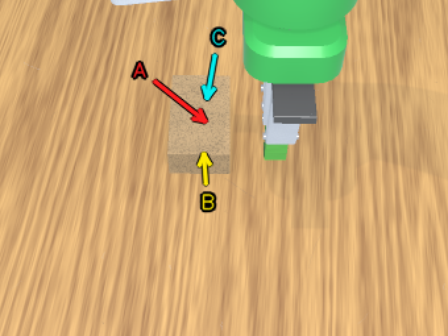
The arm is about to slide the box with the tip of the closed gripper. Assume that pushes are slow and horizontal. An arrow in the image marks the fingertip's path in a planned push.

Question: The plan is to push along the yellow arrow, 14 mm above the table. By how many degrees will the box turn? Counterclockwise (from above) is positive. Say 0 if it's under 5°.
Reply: 0
